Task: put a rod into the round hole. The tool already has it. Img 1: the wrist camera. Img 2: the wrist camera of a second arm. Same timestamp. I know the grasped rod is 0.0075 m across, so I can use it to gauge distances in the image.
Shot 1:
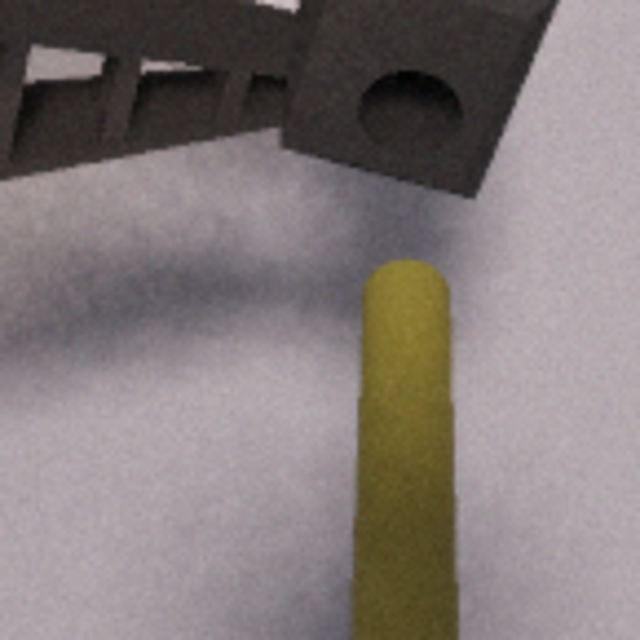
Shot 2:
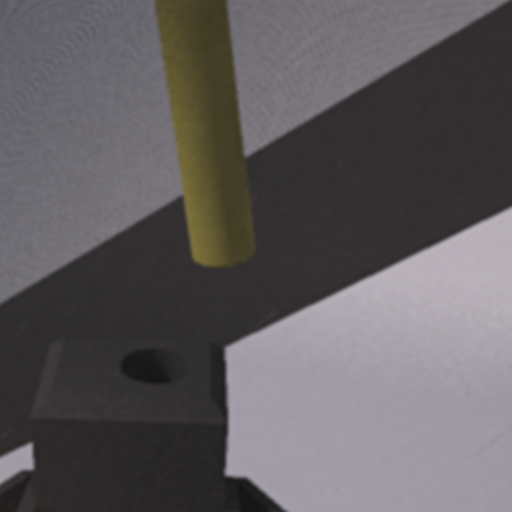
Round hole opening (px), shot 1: (410, 113)
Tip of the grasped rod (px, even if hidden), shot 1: (406, 293)
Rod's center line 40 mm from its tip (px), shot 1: (404, 597)
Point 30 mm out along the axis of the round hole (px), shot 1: (395, 351)
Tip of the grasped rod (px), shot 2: (224, 256)
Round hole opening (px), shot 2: (156, 365)
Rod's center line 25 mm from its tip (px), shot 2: (196, 44)
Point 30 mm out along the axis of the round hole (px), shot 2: (159, 129)
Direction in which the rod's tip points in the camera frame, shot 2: [0.16, 0.84, 0.52]
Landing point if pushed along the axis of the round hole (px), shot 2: (218, 357)
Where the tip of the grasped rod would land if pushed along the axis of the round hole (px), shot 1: (412, 189)

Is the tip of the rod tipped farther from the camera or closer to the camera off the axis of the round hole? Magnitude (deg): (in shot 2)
Farther, 0.8°

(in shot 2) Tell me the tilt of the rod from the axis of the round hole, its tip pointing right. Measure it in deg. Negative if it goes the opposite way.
9.8

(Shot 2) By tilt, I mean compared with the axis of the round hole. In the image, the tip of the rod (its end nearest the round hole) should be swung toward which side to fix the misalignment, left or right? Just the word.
left

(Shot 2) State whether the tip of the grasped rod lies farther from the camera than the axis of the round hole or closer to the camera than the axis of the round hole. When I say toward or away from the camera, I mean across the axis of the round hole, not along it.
Farther

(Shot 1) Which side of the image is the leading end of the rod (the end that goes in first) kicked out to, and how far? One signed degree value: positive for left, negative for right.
1.6°

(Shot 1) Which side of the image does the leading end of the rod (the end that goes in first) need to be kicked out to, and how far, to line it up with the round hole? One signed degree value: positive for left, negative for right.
-1.6°

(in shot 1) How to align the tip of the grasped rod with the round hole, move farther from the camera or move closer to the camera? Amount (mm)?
Closer, 8 mm

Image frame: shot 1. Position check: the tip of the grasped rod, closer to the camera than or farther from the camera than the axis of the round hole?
Farther
